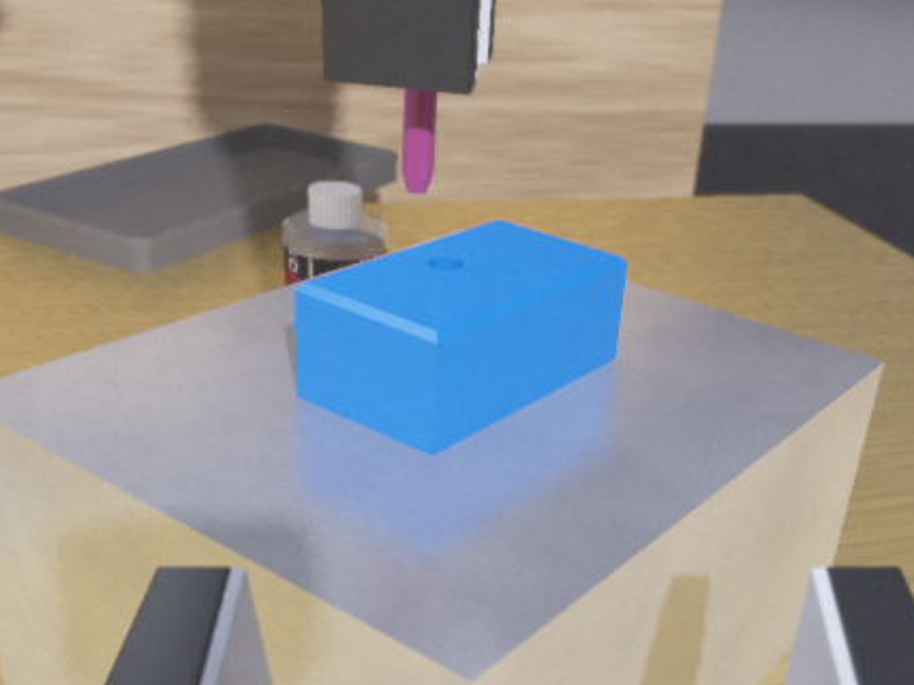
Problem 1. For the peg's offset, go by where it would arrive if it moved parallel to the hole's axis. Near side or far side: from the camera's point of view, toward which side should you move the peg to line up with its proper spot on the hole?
Far side

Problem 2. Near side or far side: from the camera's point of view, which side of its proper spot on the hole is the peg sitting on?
Near side

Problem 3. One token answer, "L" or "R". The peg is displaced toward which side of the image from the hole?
L
